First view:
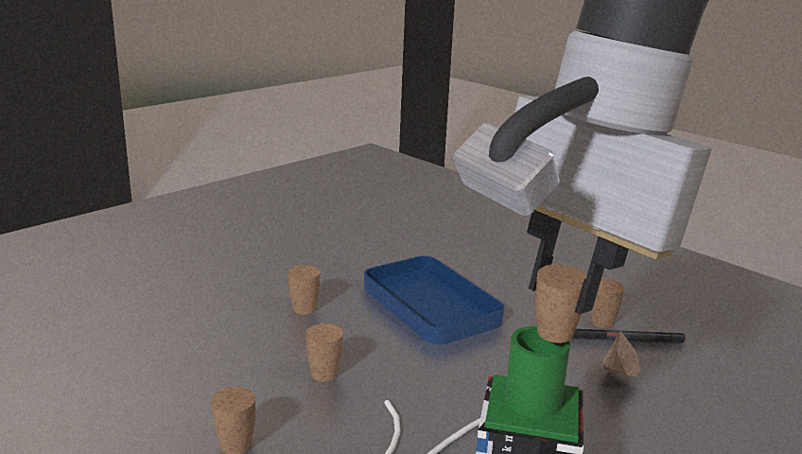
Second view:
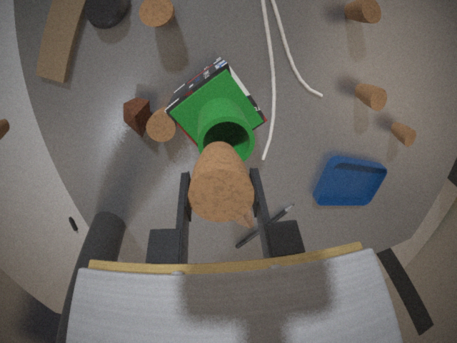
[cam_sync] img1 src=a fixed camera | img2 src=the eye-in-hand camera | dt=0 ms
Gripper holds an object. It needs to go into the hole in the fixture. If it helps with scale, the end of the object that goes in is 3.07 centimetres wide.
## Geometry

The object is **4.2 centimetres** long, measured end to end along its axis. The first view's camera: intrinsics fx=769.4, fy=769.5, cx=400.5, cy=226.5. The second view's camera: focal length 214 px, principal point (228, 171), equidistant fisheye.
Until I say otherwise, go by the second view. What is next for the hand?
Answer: Swing the object's tail end 2 deg right and 3 deg away from the camera, pivoting on its leading end. Move the object 6.8 mm right and 5.6 mm towards the camera. Then guide it straight in.
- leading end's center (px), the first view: (554, 332)
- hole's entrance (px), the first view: (540, 340)
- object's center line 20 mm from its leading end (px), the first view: (558, 306)
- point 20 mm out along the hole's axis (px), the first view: (543, 314)
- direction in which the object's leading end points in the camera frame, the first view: [-0.03, 0.89, 0.45]
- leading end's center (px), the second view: (218, 157)
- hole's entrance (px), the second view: (226, 143)
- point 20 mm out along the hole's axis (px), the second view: (230, 159)
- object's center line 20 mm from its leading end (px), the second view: (219, 174)
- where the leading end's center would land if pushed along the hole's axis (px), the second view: (218, 152)
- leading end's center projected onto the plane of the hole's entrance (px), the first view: (553, 341)
